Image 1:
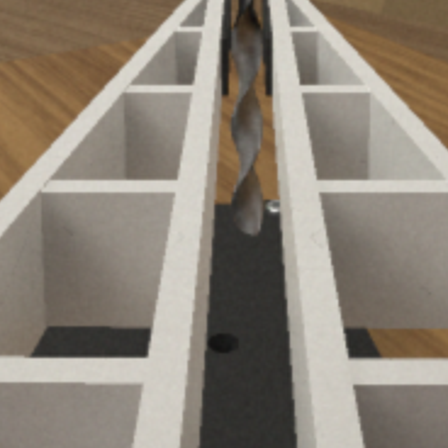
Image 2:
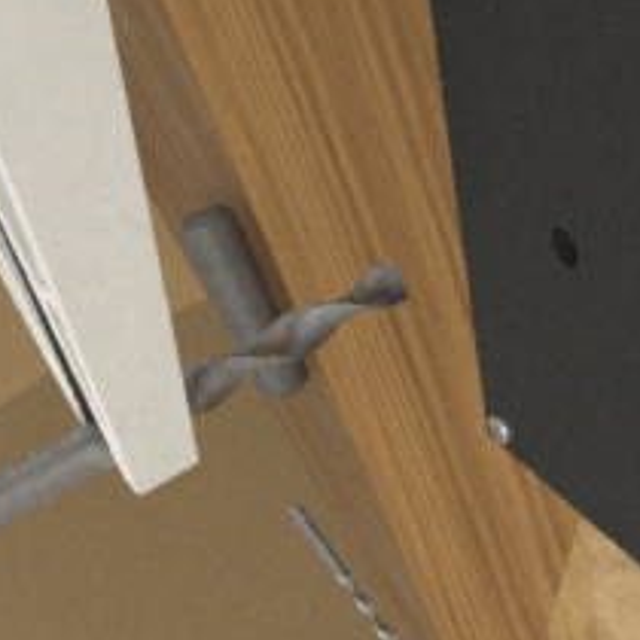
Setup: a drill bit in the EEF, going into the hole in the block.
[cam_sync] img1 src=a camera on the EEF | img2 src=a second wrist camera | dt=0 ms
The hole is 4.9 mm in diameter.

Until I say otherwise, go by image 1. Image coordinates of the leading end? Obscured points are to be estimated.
[247, 228]

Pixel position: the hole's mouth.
[223, 343]

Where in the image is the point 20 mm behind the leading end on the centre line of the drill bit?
[246, 93]

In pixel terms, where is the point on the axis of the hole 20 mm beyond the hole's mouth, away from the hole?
[223, 218]

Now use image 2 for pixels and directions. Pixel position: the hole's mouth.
[564, 247]

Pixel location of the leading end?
[398, 279]

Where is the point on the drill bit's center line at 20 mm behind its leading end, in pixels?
[240, 366]

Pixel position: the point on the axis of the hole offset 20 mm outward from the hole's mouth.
[423, 324]

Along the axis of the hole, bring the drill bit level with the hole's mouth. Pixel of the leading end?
[547, 199]

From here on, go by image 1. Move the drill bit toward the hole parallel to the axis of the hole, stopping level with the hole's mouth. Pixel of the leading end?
[246, 361]

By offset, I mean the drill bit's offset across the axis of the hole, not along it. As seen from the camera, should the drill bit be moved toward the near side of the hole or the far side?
far

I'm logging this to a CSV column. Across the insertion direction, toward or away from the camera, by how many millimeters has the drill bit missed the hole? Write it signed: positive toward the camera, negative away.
4.4

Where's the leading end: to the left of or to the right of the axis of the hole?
right

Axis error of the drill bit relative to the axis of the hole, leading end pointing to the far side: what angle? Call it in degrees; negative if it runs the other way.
-1

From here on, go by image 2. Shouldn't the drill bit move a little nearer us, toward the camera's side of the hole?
No

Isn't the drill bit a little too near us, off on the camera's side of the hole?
Yes
